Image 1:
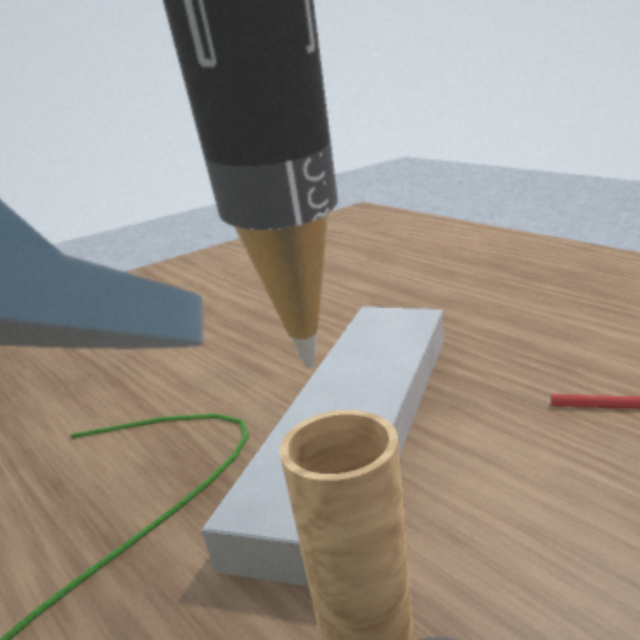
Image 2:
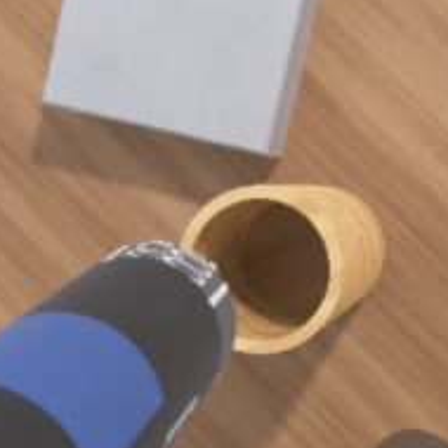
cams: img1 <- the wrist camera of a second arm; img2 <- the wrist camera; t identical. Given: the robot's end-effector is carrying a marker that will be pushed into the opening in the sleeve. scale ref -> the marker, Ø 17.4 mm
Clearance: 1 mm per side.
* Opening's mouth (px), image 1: (338, 442)
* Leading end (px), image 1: (309, 365)
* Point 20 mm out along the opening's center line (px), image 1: (324, 348)
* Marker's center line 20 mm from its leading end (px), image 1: (289, 261)
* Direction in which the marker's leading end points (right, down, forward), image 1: [0.06, 0.75, 0.66]
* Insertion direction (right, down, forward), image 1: [0.07, 0.83, 0.55]
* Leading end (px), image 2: (209, 268)
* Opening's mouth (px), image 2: (258, 269)
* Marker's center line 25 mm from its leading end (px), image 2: (164, 314)
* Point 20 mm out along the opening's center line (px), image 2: (230, 279)
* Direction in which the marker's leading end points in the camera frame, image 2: [0.19, -0.19, 0.96]
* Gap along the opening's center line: 16.4 mm
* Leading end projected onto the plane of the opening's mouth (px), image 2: (234, 262)
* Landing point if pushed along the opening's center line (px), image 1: (322, 439)

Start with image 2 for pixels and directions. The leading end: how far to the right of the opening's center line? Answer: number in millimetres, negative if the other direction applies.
-3.4

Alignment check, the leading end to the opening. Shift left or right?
Right

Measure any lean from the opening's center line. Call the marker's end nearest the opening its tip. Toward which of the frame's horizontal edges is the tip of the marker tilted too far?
Toward the top edge

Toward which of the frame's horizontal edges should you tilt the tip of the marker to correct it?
Toward the bottom edge

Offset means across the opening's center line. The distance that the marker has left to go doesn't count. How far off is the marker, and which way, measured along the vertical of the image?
1.0 mm toward the top

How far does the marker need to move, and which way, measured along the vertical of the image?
1.0 mm toward the bottom

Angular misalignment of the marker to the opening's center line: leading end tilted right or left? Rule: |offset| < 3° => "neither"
neither
